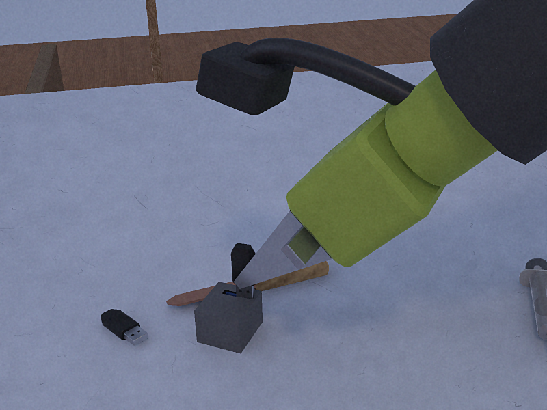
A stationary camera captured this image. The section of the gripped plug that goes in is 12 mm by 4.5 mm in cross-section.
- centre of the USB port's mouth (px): x=231, y=293
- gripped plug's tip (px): x=245, y=296
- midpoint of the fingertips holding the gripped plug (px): x=243, y=277
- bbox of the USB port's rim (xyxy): [221, 289, 241, 297]
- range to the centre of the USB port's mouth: 49.1 cm
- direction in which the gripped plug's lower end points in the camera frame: [0.02, 0.87, 0.50]
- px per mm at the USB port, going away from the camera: 0.8
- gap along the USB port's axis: 0.3 mm
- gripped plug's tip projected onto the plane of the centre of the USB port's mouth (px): x=245, y=296

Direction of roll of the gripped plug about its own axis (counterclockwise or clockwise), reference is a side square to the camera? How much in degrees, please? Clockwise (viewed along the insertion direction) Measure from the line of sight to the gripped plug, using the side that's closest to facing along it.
clockwise, 19 degrees

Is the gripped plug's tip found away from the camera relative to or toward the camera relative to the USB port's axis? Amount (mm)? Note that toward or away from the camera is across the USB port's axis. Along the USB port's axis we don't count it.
toward, 4.5 mm

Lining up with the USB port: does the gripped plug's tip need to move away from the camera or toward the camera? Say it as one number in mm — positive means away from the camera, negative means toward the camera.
4.5

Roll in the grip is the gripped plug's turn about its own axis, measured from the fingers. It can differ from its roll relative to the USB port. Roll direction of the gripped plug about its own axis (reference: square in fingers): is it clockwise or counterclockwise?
counterclockwise
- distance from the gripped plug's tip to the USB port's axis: 10.5 mm
